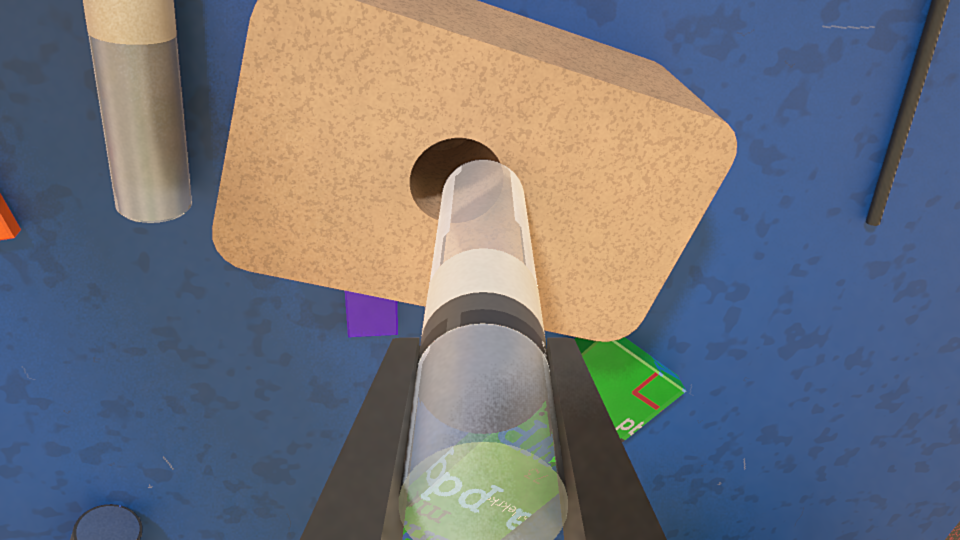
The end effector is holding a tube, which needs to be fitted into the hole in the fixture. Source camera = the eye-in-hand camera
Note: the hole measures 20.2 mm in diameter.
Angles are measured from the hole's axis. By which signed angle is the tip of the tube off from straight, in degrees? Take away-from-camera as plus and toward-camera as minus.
+8°

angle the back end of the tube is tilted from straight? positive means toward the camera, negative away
+8°

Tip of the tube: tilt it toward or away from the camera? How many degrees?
Toward, 8°

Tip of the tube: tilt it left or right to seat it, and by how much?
Left by 6°

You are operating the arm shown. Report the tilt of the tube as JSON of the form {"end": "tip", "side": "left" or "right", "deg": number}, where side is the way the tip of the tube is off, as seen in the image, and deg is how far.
{"end": "tip", "side": "right", "deg": 6}

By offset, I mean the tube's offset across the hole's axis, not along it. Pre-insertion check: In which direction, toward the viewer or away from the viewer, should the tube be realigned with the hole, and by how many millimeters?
Toward the viewer, 3.7 mm

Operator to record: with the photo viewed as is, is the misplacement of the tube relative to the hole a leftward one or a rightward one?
Rightward

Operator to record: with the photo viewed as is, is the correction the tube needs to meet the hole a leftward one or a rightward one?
Leftward
